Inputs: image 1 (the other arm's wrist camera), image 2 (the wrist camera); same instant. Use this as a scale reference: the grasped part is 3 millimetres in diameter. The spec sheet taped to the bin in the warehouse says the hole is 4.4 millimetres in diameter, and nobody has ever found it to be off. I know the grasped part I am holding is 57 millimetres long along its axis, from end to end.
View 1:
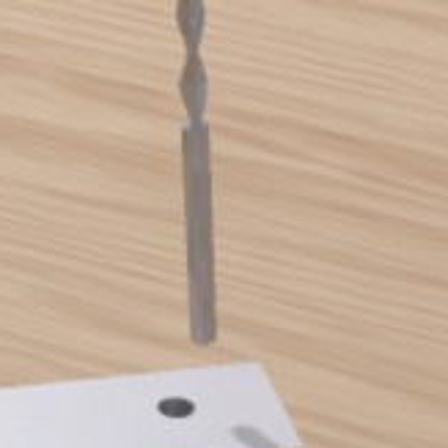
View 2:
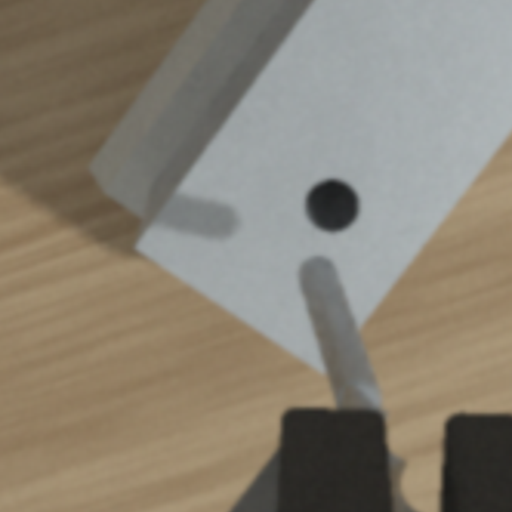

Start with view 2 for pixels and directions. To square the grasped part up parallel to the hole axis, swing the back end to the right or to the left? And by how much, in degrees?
6° left
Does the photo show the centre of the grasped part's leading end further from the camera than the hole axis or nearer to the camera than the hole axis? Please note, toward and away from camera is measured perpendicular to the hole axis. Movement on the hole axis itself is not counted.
further
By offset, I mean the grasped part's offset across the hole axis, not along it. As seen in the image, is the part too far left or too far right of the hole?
Too far left
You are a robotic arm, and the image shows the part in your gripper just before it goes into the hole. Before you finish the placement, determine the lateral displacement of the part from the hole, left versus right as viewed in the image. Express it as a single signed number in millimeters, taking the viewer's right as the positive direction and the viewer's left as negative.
-1.3 mm
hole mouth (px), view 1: x=176, y=407
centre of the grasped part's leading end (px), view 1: x=203, y=340
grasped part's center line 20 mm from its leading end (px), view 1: x=196, y=172
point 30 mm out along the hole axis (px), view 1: x=186, y=166
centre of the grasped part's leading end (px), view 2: x=317, y=273
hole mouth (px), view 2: x=332, y=205
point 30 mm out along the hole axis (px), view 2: x=335, y=339
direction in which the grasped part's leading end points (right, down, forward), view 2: [-0.11, -0.29, 0.95]
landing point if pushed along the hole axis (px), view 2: x=316, y=241
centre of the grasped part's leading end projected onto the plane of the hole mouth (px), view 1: x=200, y=401
